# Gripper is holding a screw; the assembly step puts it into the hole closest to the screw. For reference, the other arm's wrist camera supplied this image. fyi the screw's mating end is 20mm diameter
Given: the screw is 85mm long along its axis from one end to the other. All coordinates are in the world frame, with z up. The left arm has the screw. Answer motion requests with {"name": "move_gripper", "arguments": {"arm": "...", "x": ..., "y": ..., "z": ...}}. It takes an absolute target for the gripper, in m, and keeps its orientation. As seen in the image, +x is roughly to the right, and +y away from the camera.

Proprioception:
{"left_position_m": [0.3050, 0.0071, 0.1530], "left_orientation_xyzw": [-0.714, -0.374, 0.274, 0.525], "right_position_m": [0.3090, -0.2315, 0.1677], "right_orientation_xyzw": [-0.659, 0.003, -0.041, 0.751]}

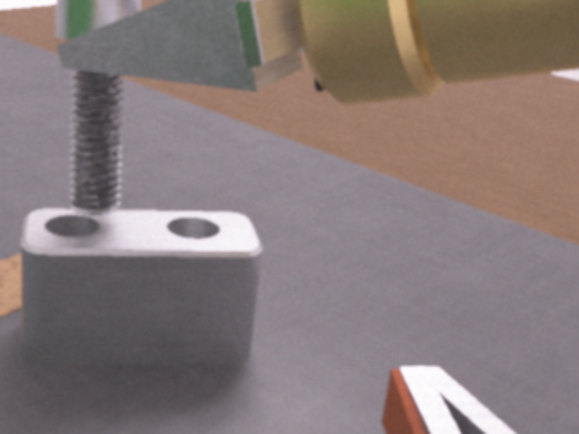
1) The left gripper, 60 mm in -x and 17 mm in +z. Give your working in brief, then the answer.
Now at [0.3050, 0.0071, 0.1530]
Move by [-0.0600, 0.0000, 0.0170]
x: 0.3050 - 0.0600 = 0.2450
y: 0.0071 + 0.0000 = 0.0071
z: 0.1530 + 0.0170 = 0.1700
Answer: {"name": "move_gripper", "arguments": {"arm": "left", "x": 0.2450, "y": 0.0071, "z": 0.1700}}
